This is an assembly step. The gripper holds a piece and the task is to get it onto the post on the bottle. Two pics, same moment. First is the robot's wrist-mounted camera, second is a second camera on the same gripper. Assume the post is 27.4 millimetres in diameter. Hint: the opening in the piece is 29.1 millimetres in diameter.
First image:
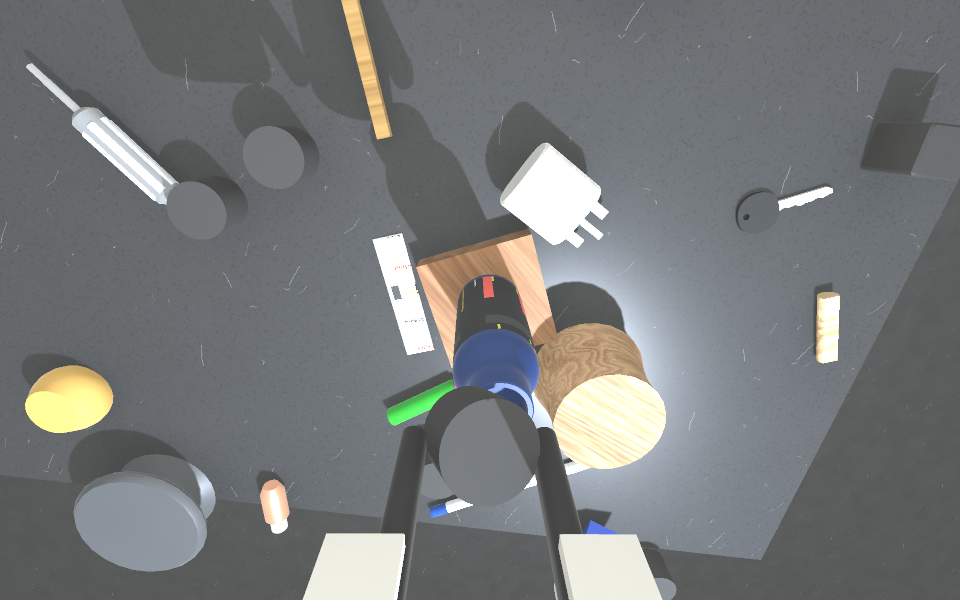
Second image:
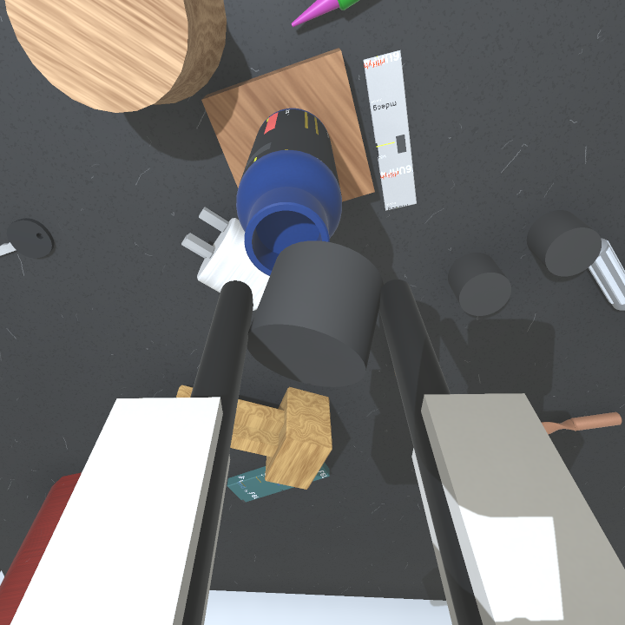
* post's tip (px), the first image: [499, 411]
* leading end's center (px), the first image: [467, 431]
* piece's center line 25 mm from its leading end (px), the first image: [489, 450]
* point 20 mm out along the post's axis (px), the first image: [503, 444]
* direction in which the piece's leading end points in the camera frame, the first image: [-0.29, 0.03, 0.96]
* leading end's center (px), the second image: [328, 278]
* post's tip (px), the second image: [287, 243]
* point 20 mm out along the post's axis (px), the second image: [284, 274]
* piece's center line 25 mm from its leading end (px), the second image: [306, 351]
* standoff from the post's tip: 16.6 mm
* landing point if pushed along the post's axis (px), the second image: [326, 252]
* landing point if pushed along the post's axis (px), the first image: [468, 404]

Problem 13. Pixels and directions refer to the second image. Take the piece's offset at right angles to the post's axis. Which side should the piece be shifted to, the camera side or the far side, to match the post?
The camera side, 3.3 mm.

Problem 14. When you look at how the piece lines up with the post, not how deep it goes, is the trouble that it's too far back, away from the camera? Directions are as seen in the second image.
Yes

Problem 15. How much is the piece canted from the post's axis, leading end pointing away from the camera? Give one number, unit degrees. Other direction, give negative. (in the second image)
-23

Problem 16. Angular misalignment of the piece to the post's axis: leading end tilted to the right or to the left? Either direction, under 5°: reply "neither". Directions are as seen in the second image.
right

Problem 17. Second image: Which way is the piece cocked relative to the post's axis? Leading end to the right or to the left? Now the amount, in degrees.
right, 16°

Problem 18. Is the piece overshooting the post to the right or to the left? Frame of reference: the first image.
left

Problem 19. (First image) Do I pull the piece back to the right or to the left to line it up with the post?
right
